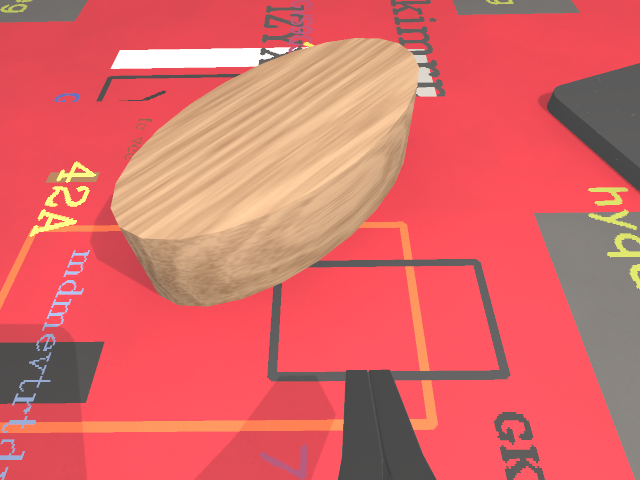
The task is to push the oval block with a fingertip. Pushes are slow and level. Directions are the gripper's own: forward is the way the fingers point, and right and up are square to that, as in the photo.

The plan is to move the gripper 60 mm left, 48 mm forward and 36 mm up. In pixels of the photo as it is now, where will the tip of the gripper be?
(167, 209)

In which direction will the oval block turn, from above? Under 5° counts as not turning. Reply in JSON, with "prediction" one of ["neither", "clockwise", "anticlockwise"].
{"prediction": "clockwise"}

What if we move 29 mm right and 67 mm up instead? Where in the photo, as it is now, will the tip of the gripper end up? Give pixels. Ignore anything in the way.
(521, 101)
